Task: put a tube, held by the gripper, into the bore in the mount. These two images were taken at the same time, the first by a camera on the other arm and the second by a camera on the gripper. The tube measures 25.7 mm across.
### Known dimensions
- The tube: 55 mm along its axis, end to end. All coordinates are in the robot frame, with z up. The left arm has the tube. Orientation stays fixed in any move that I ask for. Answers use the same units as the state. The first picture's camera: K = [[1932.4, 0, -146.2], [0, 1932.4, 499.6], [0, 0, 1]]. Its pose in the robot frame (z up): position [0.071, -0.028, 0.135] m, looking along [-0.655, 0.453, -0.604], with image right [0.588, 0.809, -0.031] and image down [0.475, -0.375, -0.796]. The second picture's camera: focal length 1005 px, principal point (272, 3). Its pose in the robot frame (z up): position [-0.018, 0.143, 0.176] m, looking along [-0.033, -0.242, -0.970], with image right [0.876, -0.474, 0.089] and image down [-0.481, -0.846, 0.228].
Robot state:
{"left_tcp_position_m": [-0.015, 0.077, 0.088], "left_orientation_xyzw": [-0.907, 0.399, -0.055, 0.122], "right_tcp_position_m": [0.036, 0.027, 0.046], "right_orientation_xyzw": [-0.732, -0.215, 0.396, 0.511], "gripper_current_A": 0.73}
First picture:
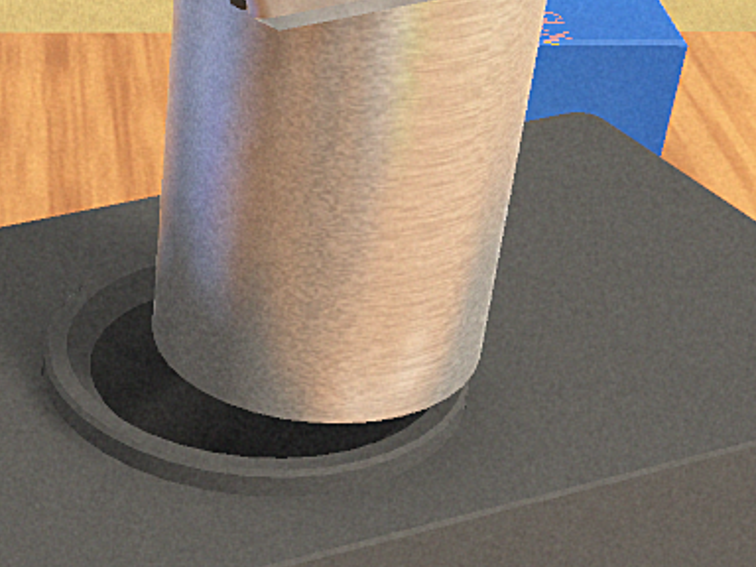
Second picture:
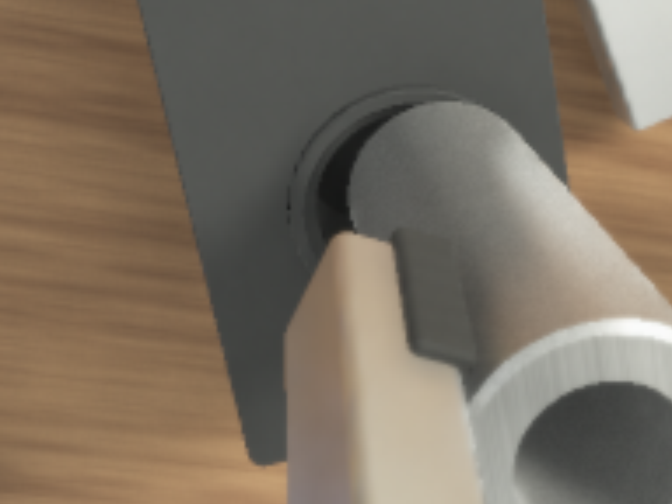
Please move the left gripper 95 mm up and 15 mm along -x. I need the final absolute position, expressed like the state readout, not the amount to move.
[-0.030, 0.077, 0.183]
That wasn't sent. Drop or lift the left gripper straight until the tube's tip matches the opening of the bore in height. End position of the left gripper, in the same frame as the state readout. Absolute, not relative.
[-0.015, 0.077, 0.085]
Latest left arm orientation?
[-0.907, 0.399, -0.055, 0.122]
